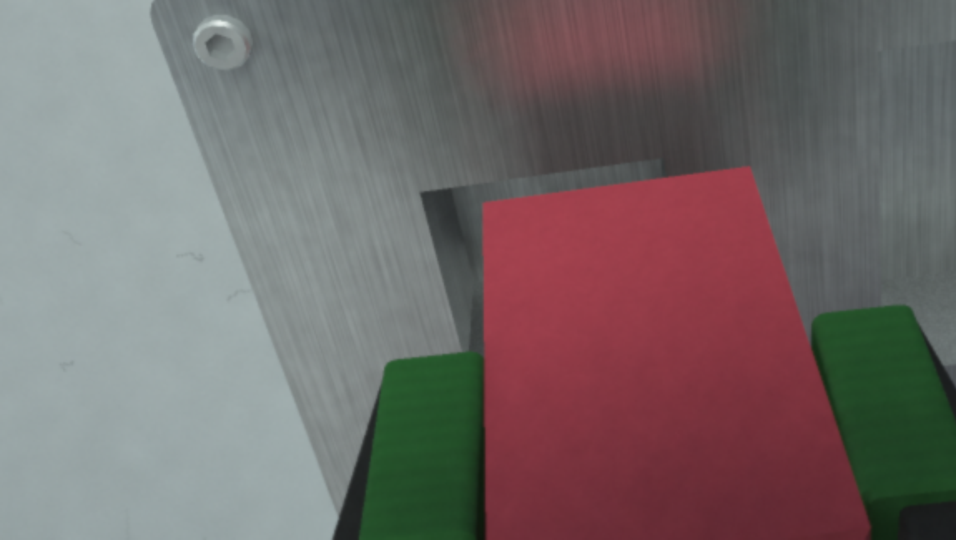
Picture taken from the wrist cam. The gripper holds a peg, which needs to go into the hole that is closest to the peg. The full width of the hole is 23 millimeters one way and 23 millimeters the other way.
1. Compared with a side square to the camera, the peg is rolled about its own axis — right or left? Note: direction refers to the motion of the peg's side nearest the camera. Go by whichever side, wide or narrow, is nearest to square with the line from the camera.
Right

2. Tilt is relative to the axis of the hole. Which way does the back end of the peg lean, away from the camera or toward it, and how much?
Away from the camera, 2 degrees.

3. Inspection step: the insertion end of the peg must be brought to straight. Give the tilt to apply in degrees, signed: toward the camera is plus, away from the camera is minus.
-2°

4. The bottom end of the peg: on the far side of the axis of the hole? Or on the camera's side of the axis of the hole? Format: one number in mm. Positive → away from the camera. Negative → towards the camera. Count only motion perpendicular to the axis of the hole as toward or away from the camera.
-5

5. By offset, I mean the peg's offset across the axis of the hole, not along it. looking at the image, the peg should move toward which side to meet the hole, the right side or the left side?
the left side
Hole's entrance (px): (560, 271)
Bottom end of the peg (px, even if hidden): (627, 277)
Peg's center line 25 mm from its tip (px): (663, 500)
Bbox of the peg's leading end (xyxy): [499, 171, 742, 372]
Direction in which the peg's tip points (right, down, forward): [-0.09, -0.56, 0.83]
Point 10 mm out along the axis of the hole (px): (562, 339)
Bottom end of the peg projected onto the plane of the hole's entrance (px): (621, 222)
